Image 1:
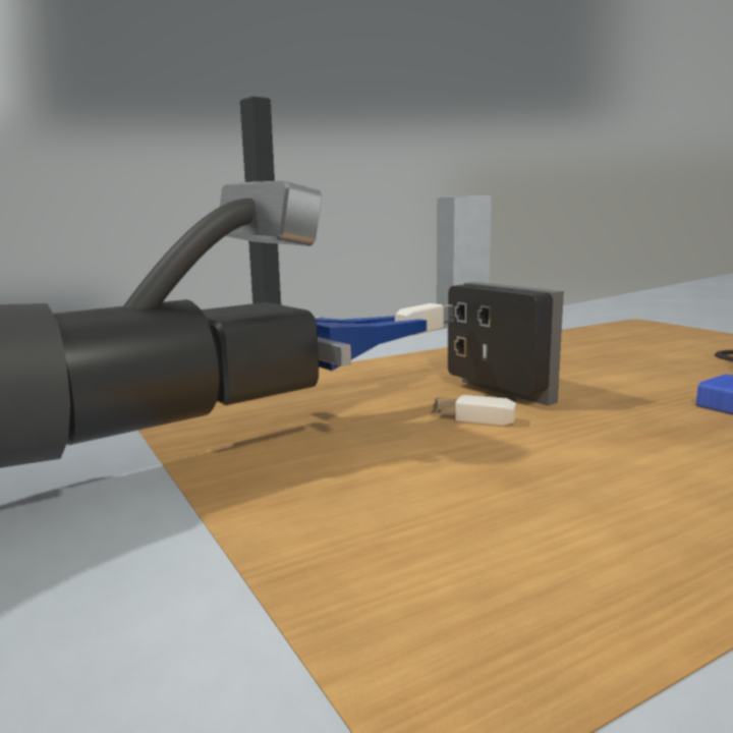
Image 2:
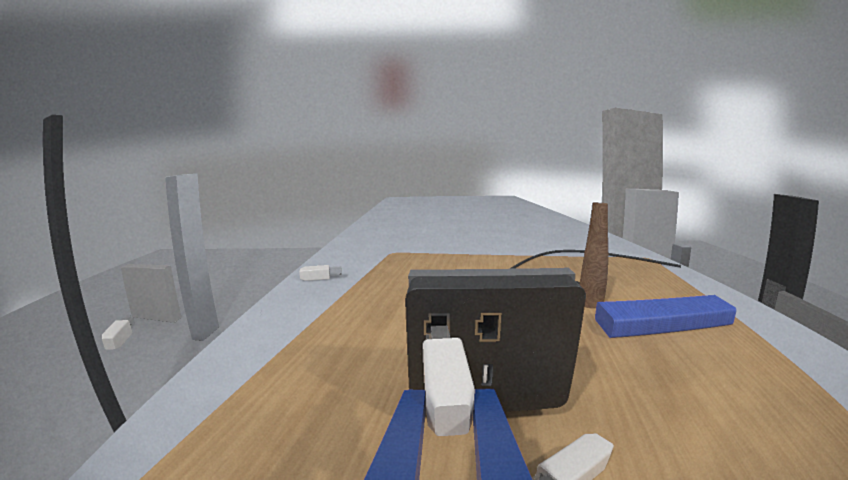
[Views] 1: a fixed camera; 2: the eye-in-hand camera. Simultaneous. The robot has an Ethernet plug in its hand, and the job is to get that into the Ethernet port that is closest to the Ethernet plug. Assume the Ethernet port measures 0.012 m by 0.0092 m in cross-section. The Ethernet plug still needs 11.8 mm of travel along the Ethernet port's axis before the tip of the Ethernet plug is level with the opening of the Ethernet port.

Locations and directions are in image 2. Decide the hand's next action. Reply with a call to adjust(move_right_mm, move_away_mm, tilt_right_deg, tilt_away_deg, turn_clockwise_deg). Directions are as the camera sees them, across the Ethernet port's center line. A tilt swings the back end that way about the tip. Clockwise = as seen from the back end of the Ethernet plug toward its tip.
adjust(-0.4, 1.0, -6, -1, 1)

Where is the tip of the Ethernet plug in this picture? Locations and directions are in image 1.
[450, 313]

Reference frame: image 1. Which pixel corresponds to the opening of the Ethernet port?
[461, 312]

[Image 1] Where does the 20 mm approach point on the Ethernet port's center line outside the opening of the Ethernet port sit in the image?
[441, 315]

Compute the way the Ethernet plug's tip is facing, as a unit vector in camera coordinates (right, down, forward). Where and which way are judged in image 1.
[0.74, -0.19, 0.65]

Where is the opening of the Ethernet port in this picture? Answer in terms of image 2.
[439, 327]

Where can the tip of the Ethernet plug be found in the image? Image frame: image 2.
[439, 338]

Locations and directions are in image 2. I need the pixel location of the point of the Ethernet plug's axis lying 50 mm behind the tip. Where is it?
[452, 420]

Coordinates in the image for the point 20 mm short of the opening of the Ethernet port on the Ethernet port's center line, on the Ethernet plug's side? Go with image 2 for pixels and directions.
[437, 350]

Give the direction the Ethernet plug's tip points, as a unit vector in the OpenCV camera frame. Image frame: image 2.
[-0.03, -0.22, 0.97]

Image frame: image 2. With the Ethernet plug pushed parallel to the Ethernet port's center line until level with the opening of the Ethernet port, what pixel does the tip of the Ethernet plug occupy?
[440, 325]

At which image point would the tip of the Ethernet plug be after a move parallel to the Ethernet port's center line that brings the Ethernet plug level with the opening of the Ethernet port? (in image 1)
[462, 311]
